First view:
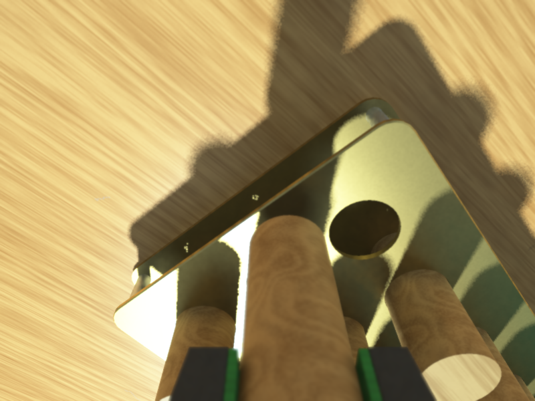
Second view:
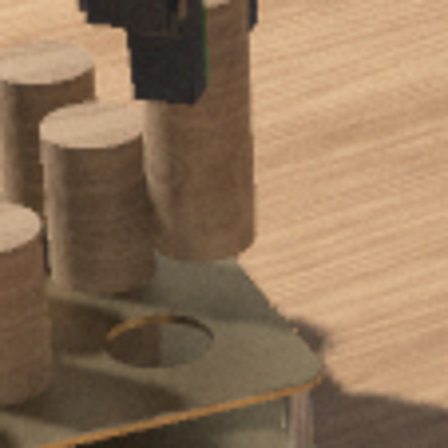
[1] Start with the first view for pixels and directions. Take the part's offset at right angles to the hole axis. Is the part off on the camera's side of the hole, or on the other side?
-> the camera's side
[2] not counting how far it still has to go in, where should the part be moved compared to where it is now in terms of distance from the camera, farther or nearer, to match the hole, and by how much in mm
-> farther, 7 mm
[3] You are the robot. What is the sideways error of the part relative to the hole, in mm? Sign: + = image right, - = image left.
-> -22 mm
